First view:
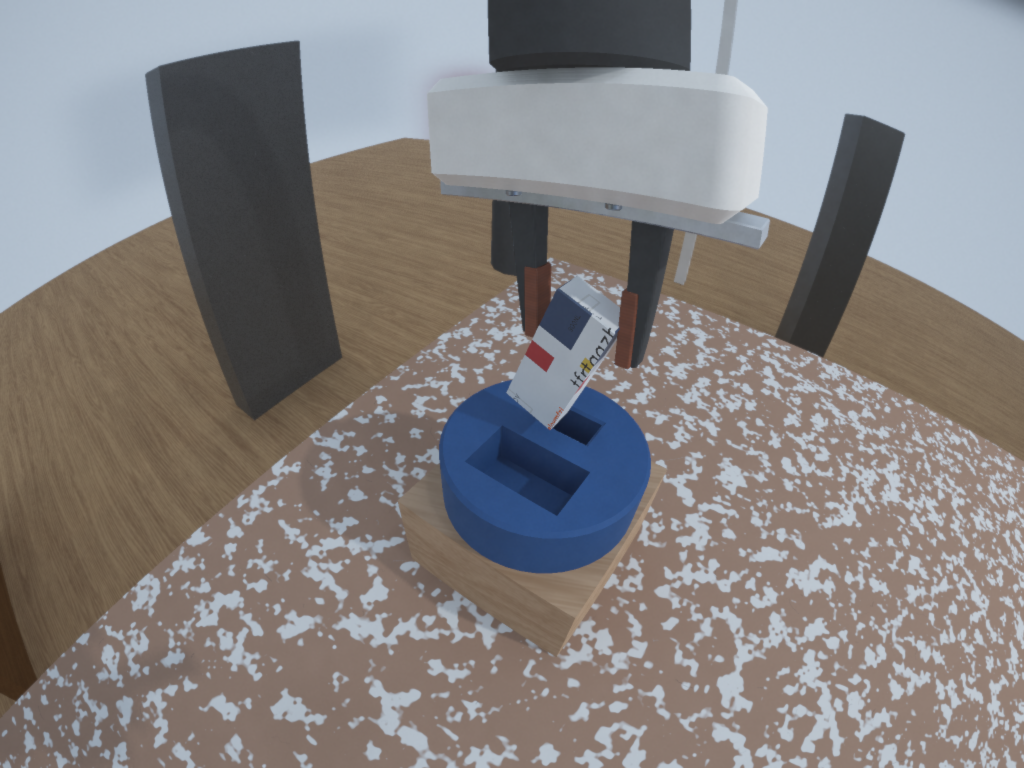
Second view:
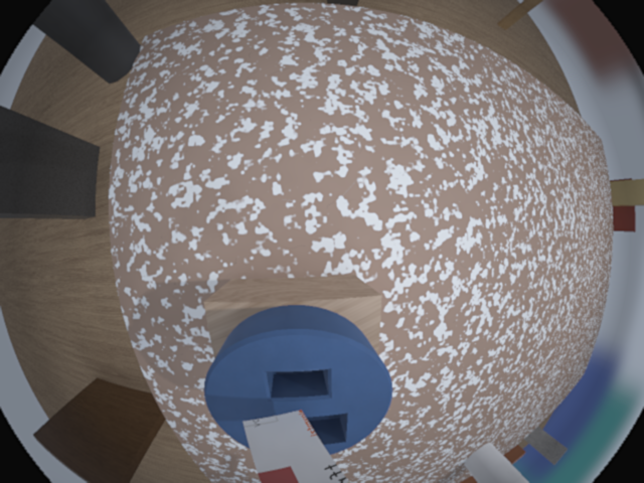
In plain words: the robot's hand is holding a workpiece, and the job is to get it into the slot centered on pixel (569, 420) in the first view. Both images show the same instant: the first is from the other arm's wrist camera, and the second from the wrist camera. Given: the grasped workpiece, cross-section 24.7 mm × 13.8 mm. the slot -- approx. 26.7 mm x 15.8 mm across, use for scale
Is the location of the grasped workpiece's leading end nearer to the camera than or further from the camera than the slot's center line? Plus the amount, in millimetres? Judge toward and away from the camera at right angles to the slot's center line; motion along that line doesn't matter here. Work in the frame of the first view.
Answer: nearer, 6.0 mm
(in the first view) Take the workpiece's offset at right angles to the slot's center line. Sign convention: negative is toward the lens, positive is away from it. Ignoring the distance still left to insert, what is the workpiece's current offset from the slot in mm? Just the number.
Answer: -6.0
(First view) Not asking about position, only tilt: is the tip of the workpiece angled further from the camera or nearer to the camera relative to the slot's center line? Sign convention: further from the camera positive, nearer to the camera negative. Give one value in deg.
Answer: 9
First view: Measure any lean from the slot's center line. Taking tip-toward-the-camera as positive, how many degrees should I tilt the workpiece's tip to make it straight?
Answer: 9 degrees
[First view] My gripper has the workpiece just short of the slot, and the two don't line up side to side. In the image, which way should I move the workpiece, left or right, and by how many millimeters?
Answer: Right, 15.6 mm
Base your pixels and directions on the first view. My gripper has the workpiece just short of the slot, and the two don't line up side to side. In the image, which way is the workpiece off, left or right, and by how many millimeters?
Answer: Left, 15.6 mm
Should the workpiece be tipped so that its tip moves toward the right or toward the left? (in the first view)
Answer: Its tip should move toward the right.
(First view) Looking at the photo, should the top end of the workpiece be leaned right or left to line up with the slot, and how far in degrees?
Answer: Left, 16°
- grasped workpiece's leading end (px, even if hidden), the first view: [536, 403]
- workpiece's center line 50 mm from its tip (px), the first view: [582, 325]
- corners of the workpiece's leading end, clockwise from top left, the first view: [507, 393], [524, 379], [565, 412], [549, 429]
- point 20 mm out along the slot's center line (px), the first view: [575, 387]
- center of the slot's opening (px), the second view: [298, 386]
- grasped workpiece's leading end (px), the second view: [274, 425]
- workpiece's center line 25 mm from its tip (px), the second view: [294, 470]
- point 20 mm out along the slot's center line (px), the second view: [300, 418]
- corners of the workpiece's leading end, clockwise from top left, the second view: [244, 421], [299, 410], [301, 427], [249, 438]
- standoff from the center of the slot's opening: 13.0 mm
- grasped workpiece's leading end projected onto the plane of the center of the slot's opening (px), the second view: [275, 405]
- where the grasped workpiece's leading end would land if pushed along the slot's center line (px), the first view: [534, 424]
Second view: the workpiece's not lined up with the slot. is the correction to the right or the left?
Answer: to the right
